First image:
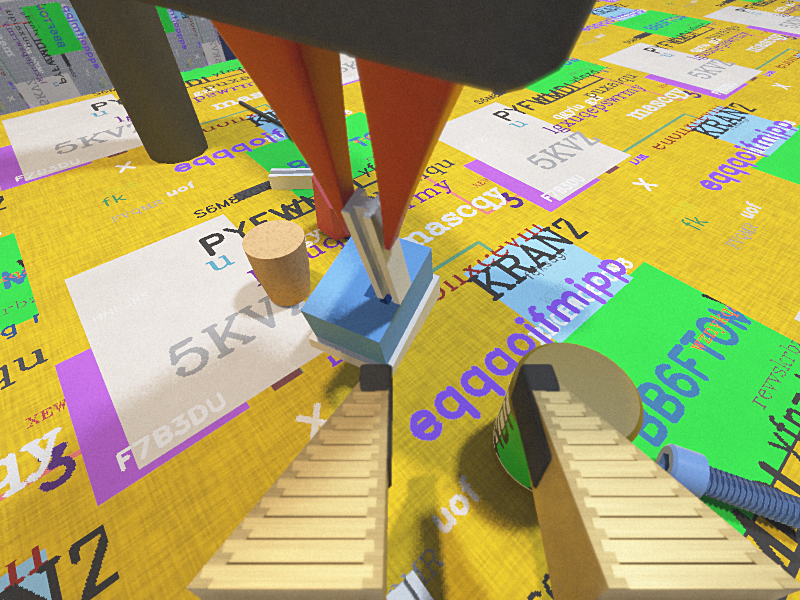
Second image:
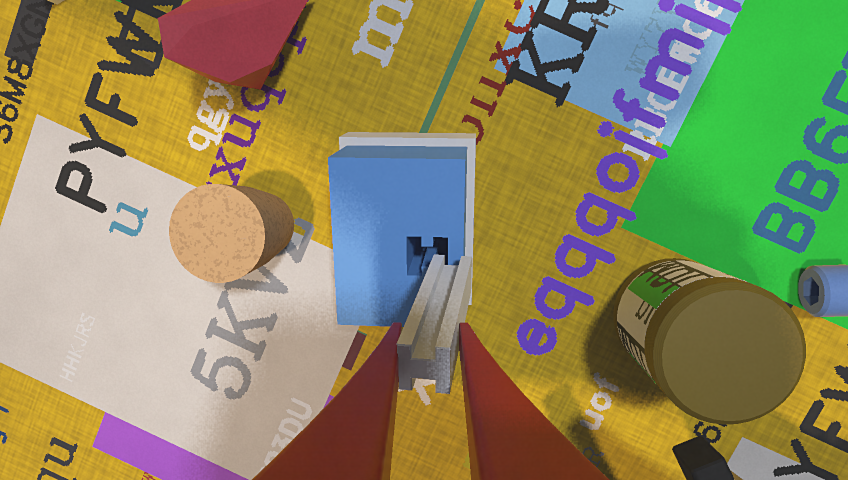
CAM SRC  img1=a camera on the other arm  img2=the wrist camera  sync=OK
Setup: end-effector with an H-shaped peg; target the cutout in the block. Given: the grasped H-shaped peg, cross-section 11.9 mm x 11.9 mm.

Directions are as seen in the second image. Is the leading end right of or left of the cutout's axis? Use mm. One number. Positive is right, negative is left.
9
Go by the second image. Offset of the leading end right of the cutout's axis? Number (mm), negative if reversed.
9
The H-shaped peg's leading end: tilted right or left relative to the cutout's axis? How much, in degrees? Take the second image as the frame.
4 degrees right
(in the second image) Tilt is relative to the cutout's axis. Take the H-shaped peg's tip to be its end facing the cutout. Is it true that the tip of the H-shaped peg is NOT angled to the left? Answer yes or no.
yes
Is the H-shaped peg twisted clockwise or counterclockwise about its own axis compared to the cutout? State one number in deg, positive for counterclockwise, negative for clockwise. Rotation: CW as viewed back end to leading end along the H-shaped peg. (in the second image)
0
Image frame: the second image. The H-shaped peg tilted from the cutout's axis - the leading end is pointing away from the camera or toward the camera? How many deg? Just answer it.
3 degrees toward
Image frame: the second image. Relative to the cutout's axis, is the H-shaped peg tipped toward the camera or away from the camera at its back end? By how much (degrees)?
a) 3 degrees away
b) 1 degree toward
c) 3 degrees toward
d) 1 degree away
a
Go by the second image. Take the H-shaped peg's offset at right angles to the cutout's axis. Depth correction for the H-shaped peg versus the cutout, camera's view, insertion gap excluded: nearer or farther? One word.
nearer
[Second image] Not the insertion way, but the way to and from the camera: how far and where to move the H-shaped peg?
1 mm closer to the camera
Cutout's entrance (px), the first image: (382, 289)
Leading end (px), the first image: (394, 290)
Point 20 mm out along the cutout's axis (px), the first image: (376, 264)
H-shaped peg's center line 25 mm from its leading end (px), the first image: (382, 257)
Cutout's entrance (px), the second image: (427, 256)
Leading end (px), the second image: (452, 272)
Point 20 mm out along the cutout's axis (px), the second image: (420, 279)
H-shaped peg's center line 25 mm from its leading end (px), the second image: (442, 308)
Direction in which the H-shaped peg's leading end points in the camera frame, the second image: [0.15, -0.34, 0.93]
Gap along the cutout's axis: 7 mm
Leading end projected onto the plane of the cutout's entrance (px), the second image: (453, 264)
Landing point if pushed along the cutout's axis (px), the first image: (396, 299)
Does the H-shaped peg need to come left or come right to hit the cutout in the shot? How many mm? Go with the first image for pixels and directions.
Left, 5 mm
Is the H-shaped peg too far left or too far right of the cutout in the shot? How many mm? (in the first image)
Right, 5 mm
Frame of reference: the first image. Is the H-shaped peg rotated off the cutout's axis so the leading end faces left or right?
Right
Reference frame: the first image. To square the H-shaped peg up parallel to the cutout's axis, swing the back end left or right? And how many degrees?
4 degrees right
